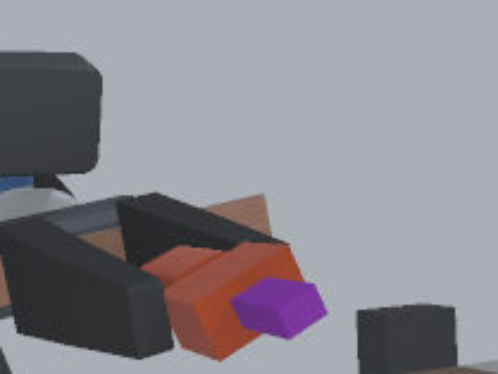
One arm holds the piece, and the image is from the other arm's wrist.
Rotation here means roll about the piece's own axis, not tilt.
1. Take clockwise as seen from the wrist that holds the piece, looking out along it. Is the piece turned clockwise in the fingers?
yes
